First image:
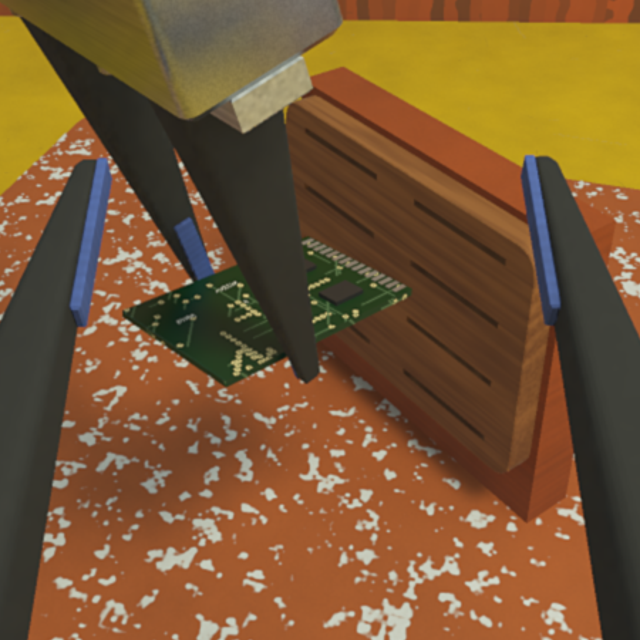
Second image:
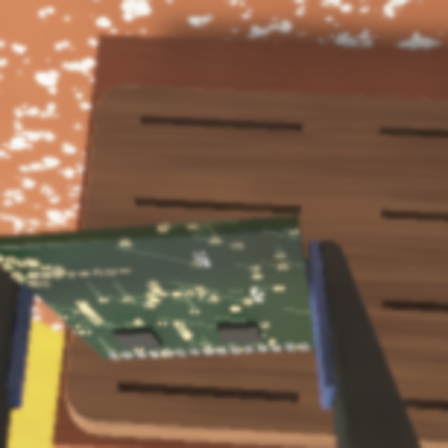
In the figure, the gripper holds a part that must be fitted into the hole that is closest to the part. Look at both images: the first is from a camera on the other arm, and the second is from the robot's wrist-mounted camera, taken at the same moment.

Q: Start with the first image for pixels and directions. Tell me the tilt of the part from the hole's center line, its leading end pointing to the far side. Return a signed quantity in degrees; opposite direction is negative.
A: 11
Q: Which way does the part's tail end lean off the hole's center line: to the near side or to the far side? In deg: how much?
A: Near side, 11 degrees
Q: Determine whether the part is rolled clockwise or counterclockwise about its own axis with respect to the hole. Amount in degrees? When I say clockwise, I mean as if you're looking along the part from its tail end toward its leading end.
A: Counterclockwise, 4 degrees
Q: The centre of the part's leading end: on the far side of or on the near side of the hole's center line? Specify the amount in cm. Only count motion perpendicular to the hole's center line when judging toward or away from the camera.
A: Near side, 0.21 cm
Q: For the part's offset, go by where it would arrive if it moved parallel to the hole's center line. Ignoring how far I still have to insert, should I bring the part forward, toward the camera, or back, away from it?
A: I should bring it back.
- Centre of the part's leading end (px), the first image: (358, 264)
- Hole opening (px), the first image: (457, 231)
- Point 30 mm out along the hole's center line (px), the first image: (360, 273)
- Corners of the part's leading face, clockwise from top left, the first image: (308, 235), (412, 288), (412, 294), (307, 241)
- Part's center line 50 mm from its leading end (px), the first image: (183, 341)
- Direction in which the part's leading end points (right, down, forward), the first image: [0.71, -0.24, 0.67]
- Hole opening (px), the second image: (207, 391)
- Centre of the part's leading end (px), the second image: (209, 349)
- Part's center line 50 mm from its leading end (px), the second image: (143, 241)
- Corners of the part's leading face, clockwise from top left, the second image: (104, 349), (318, 338), (318, 349), (104, 359)
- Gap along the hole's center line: 3.08 cm
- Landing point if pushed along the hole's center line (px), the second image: (206, 408)
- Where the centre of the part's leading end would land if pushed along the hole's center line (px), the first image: (458, 220)
